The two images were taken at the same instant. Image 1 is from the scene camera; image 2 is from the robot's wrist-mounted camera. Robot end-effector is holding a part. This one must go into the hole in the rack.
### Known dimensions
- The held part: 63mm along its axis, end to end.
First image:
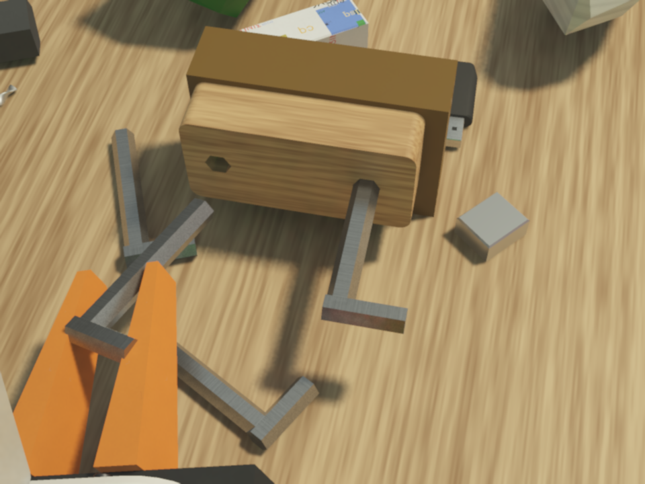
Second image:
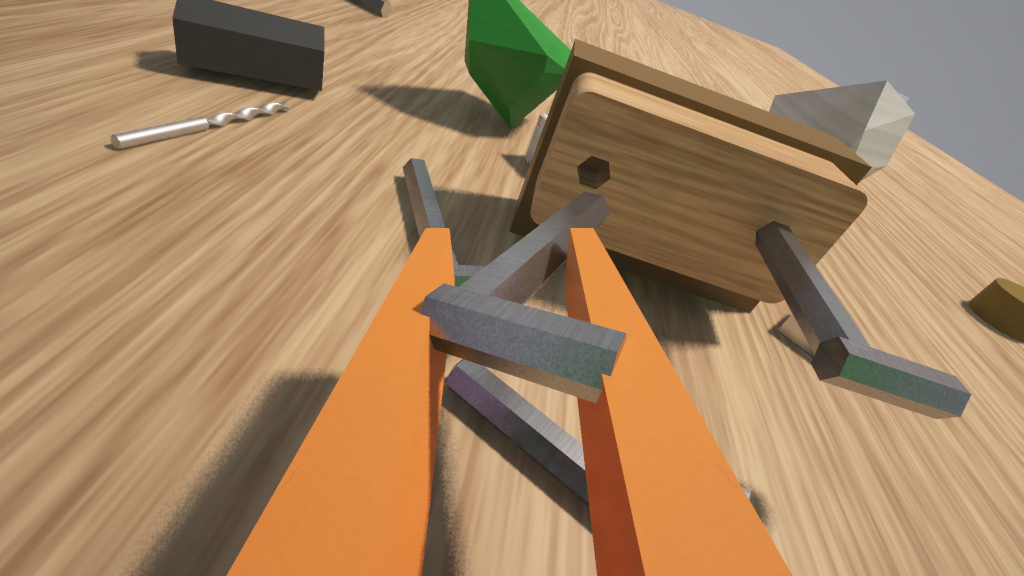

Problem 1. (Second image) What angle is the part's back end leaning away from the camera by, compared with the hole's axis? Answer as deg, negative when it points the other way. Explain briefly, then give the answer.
Leading end at (592, 209)
50 mm back along its center line: (493, 297)
If it were straight, that would be at (595, 364)
The difference has a component of 53.9 px towards the camera
At about 5.15 px/mm, that's 53.9 / 5.15 = 10.5 mm
Its back end leans asin(10.5 / 50) = 12° that way, so its leading end points away from the camera
So: -12
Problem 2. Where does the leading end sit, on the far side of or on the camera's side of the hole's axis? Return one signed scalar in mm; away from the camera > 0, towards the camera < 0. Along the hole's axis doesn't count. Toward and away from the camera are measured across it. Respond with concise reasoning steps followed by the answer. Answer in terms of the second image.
The second image: leading end at (592, 209), hole at (593, 172)
The first image: leading end at (204, 207), hole at (218, 164)
Let g be the gap along the axis, d the offset away from the second image's camera, and s the offset to the right in the second image
s ≈ -0.6 mm
In the second image it looks 8.1 mm out along the axis: 0.39 g + 0.92 d + 0.01 s = 8.1
In the first image it looks 14.7 mm out along the axis: 0.8 g + 0.44 d - 0.4 s = 14.7
Solving: g = 17.3 mm, d = 1.5 mm
So: 1.5
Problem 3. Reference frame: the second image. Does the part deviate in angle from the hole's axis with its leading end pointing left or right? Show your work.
Leading end at (592, 209)
50 mm back along its center line: (493, 297)
If it were straight, that would be at (595, 364)
The difference has a component of 97.3 px left
At about 6.76 px/mm, that's 97.3 / 6.76 = 14.4 mm
Its back end leans asin(14.4 / 50) = 17° that way, so its leading end points right
So: Right
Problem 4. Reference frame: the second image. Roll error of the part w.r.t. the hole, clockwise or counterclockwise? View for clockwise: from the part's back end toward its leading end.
Counterclockwise
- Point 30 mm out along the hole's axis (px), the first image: (193, 235)
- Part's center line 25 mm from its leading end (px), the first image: (156, 257)
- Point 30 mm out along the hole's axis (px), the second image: (595, 230)
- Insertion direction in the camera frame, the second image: [0.13, -0.59, 0.79]
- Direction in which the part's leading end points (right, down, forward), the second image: [0.43, -0.39, 0.81]
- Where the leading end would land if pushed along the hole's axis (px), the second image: (591, 178)
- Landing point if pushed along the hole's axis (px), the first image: (218, 167)
